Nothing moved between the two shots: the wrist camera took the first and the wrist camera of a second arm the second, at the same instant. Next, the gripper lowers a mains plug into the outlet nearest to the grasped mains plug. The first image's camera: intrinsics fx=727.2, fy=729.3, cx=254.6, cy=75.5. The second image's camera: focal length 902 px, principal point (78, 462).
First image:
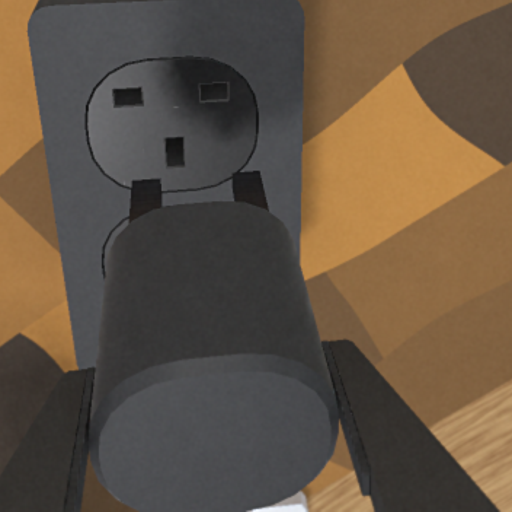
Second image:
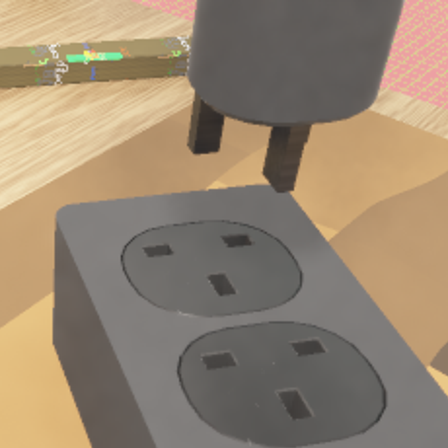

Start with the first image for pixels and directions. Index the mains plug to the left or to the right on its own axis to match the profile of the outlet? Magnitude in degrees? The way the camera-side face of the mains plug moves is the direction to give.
0°
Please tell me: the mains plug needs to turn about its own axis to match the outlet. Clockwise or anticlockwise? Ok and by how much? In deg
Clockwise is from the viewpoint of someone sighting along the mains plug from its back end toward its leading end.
0°
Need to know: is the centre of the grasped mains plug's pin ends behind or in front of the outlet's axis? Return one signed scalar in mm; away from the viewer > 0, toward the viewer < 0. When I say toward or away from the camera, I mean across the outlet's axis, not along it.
7.1
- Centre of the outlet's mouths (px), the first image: (173, 127)
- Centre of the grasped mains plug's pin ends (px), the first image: (198, 217)
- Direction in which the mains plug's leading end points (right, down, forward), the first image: [-0.12, -0.41, 0.91]
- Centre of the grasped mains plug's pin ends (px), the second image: (263, 166)
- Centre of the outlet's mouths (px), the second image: (211, 265)
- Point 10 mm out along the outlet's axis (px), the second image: (217, 231)
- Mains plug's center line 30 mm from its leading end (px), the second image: (292, 28)
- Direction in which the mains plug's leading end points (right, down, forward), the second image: [-0.04, 0.68, 0.73]
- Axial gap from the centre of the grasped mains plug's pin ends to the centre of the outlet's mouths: 30.7 mm
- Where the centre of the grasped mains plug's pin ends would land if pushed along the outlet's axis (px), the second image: (239, 280)
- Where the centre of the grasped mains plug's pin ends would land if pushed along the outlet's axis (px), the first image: (193, 150)
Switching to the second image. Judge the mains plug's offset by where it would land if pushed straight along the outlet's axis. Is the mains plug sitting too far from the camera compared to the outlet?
No
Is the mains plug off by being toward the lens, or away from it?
Toward the lens, 4.1 mm.
